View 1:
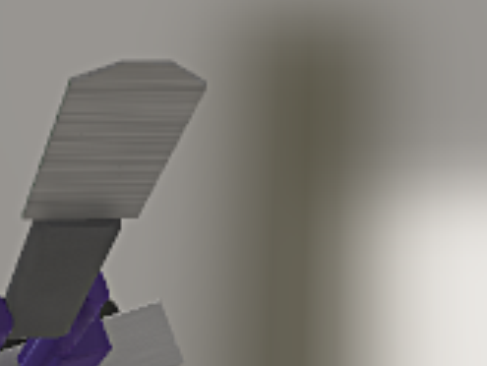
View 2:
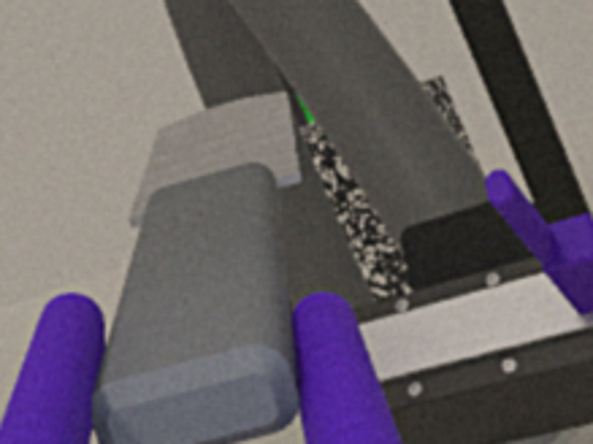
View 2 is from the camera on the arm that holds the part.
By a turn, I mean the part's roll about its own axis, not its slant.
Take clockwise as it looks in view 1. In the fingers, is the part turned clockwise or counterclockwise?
clockwise

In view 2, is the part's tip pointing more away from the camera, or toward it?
away
